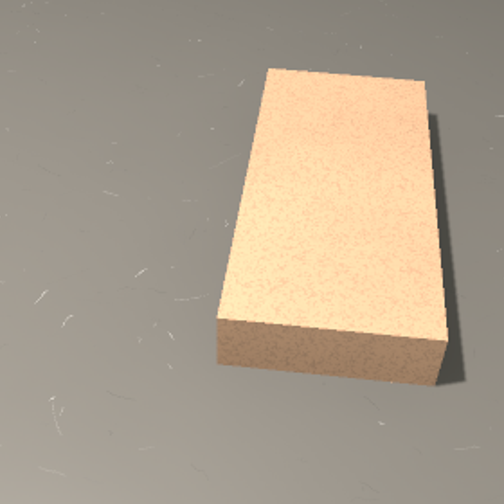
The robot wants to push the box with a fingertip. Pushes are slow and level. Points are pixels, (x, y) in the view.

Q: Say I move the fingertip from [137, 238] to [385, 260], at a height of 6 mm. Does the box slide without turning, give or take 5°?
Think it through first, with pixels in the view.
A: In the view, it goes mostly right.
The center of mass is at [337, 200]. Projected to the push's height, it's at [336, 209].
The push's line passes below the center of mass.
Pushing right, below the center of mass, turns it counterclockwise.
Answer: No
